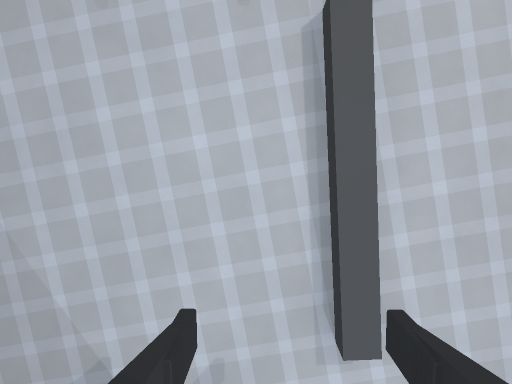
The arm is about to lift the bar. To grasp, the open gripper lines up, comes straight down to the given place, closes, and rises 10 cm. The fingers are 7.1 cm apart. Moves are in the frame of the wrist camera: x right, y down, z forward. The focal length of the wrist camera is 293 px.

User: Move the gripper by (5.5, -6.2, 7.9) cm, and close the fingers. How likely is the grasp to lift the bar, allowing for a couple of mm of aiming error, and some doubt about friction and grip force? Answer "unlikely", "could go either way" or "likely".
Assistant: unlikely
